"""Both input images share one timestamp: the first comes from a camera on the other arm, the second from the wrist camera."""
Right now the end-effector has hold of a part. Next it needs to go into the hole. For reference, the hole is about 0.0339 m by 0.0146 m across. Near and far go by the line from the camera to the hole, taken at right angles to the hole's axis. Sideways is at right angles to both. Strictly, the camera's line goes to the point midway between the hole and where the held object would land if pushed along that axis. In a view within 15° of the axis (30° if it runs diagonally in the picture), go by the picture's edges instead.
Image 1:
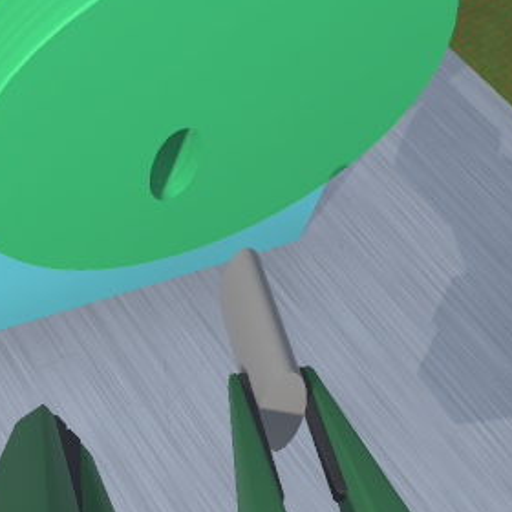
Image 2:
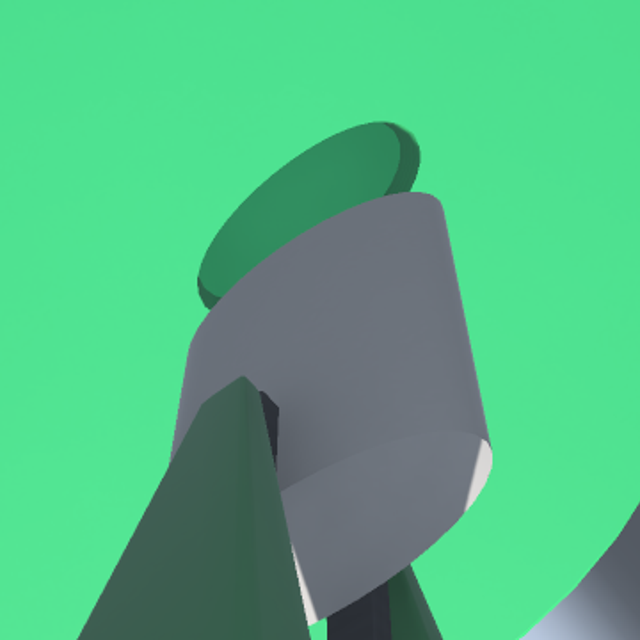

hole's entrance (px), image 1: (175, 166)
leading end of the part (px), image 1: (240, 290)
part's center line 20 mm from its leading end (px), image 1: (261, 352)
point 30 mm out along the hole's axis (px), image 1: (219, 257)
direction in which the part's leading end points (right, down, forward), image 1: [-0.07, -0.70, 0.71]
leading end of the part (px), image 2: (311, 289)
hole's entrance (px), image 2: (309, 220)
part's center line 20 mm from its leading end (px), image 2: (310, 408)
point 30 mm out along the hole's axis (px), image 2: (332, 245)
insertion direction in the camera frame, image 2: [-0.06, -0.07, 1.00]
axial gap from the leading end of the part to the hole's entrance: 42.1 mm
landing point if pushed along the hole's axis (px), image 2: (284, 243)
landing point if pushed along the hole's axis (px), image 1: (176, 157)
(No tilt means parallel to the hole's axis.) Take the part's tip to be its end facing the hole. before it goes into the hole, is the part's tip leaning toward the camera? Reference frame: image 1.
no
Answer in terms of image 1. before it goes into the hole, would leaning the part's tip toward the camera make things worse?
no
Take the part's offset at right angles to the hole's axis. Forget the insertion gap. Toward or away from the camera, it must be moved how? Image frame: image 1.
Away from the camera
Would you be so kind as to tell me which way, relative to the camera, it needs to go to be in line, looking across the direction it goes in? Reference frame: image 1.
Away from the camera
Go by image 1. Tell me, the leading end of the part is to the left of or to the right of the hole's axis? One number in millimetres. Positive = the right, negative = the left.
1.3
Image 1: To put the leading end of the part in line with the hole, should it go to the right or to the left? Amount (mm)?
left, 1.3 mm
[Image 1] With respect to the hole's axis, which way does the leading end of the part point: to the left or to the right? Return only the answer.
right
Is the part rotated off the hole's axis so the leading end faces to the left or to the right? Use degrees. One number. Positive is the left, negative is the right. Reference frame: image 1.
-6
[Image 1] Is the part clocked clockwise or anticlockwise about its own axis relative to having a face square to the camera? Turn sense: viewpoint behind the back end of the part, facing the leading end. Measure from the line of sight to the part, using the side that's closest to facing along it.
clockwise
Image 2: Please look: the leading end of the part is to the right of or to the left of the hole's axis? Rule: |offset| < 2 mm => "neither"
left
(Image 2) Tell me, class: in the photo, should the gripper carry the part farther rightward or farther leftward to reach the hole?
It should carry it farther rightward.
